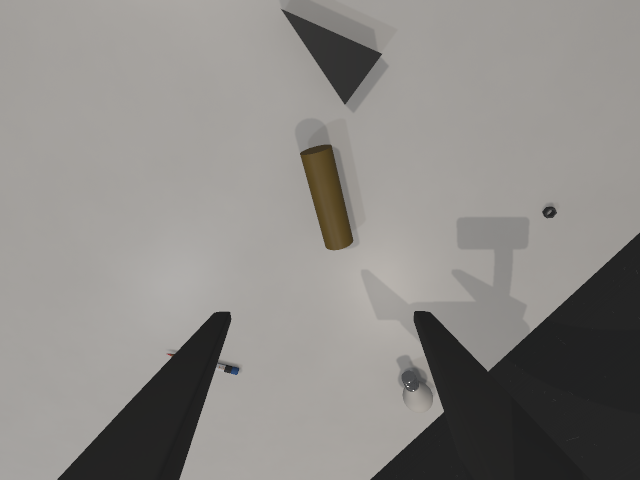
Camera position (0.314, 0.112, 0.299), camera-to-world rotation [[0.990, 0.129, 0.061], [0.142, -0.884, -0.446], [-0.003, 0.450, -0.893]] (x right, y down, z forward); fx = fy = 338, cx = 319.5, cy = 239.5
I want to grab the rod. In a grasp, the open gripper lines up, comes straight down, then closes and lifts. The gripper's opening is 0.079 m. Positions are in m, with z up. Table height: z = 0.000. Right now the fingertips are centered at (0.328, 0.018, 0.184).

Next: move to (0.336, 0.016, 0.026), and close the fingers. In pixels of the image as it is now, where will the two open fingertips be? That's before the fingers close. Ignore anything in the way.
(284, 198) and (376, 198)

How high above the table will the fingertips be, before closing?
0.026 m

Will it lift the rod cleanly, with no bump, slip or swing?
No.

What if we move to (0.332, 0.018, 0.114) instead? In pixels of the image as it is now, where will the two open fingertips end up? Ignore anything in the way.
(264, 242) and (392, 242)

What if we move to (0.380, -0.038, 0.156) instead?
(328, 369) and (463, 369)

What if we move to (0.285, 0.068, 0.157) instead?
(146, 172) and (330, 171)

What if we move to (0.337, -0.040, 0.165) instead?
(251, 377) and (392, 376)
